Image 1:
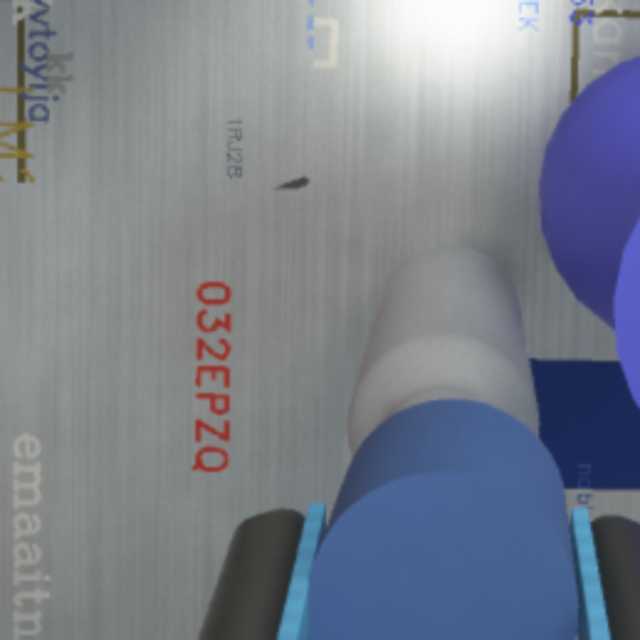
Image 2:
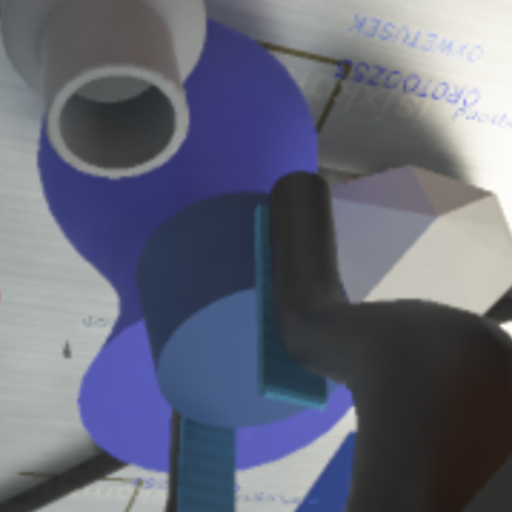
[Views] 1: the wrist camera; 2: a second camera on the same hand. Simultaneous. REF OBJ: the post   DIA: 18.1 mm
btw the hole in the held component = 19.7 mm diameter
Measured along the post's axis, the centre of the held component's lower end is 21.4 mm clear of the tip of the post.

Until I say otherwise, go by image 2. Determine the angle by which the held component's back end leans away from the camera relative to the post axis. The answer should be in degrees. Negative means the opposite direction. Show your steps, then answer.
Leading end at [231, 265]
10 mm back along its center line: [249, 324]
If it were straight, that would be at [244, 327]
The difference has a component of 1.6 px nearer to the camera
At about 5.77 px/mm, that's 1.6 / 5.77 = 0.3 mm
Its back end leans asin(0.3 / 10) = 2° that way, so its leading end points further from the camera
Final answer: -2

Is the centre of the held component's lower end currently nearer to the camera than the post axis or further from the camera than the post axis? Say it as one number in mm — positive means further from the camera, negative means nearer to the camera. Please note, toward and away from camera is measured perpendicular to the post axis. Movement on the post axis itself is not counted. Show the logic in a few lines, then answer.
Image 2: leading end at [231, 265], post at [118, 124]
Image 1: leading end at [453, 509], post at [439, 508]
Let g be the gap along the axis, d the offset away from image 2's camera, and s the offset to the right in image 2
s ≈ 10.6 mm
In image 2 it looks 17.9 mm out along the axis: 0.61 g + 0.79 d - 0.05 s = 17.9
In image 1 it looks 0.0 mm out along the axis: 0.5 g - 0.38 d - 0.77 s = 0.0
Solving: g = 21.5 mm, d = 6.8 mm
Final answer: +6.8
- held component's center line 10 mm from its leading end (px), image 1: [446, 567]
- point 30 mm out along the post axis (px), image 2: [141, 294]
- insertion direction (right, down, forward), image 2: [-0.17, -0.74, 0.65]
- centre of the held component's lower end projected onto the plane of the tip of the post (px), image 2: [206, 151]
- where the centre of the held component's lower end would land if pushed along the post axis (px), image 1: [455, 412]

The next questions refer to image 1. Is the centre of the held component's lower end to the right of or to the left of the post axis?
right

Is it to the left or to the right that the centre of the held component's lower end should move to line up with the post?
left
